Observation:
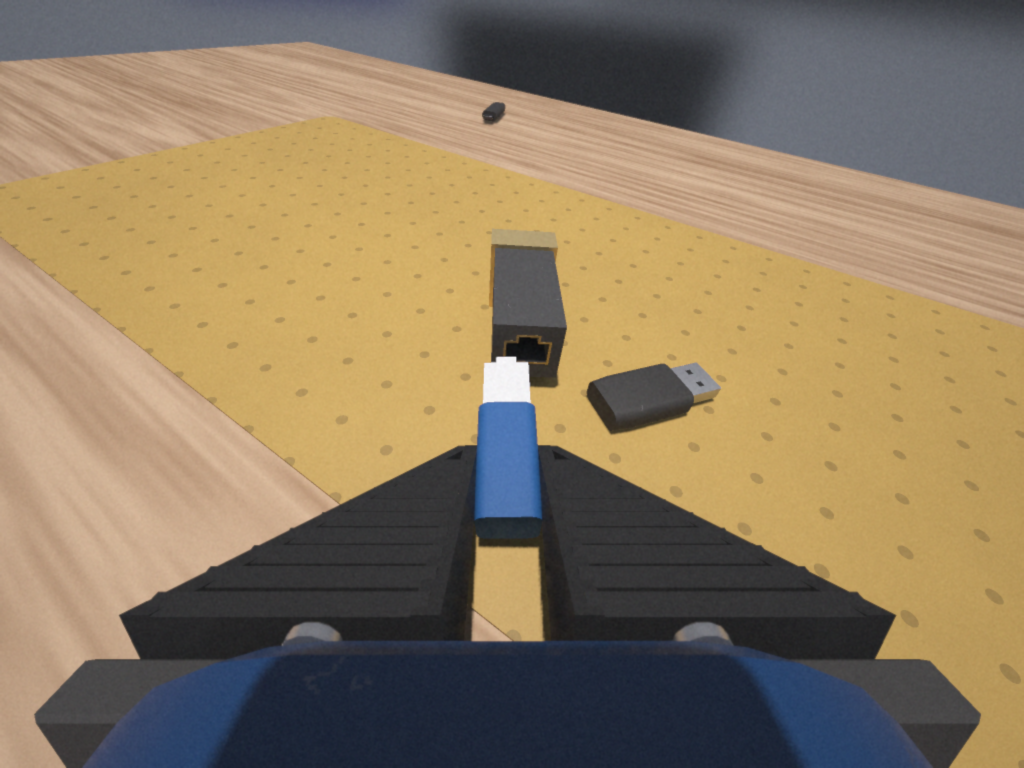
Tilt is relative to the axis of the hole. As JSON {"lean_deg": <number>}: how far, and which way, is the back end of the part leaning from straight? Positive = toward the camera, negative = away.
{"lean_deg": -6}

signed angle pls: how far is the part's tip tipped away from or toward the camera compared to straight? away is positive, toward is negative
-6°

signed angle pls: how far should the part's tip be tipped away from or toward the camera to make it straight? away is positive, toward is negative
+6°

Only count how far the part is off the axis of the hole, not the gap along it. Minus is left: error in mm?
-6 mm

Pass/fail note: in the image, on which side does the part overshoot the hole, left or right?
Left

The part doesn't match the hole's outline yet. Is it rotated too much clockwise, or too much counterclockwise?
It's rotated too much counterclockwise.

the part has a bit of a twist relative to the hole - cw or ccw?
ccw

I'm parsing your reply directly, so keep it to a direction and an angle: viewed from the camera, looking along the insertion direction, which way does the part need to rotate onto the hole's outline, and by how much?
clockwise 4°
